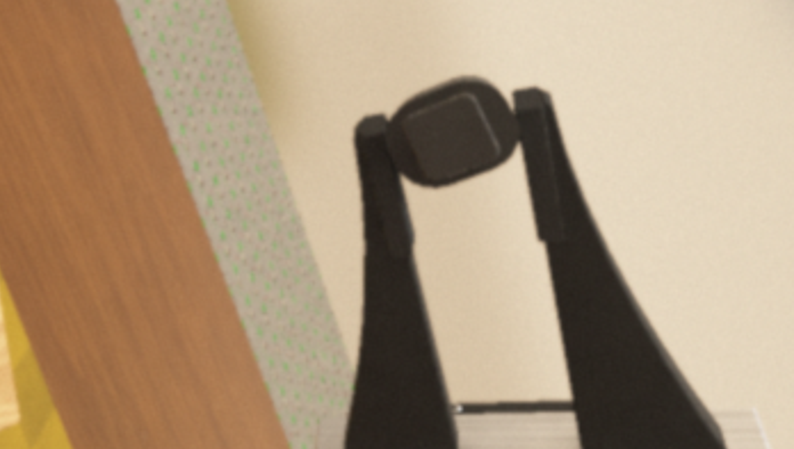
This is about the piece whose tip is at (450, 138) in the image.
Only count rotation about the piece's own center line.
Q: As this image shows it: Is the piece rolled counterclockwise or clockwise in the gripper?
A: Counterclockwise
